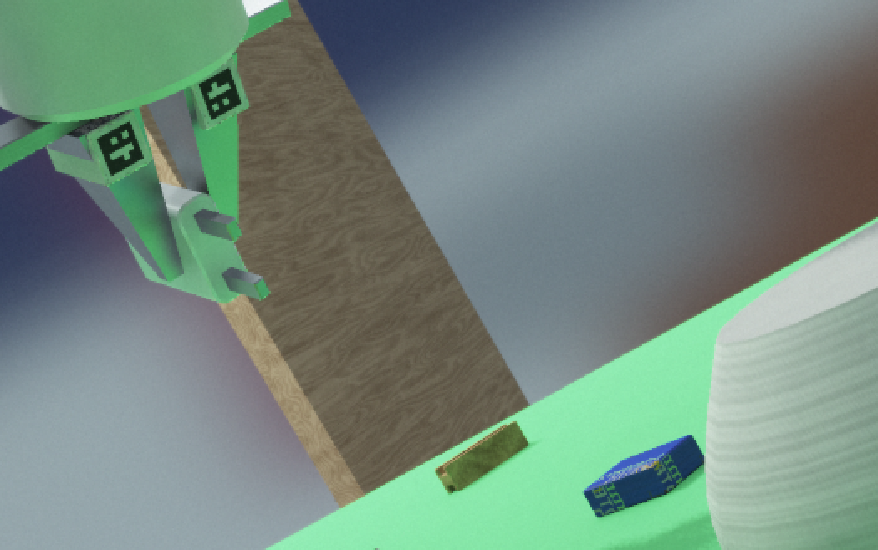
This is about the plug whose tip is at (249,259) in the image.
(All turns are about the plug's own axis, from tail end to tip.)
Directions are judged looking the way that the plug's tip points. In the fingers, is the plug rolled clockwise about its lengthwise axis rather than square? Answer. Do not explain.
Yes
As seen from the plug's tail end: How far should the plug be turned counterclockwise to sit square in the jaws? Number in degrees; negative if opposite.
5
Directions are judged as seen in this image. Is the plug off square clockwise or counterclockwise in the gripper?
Counterclockwise
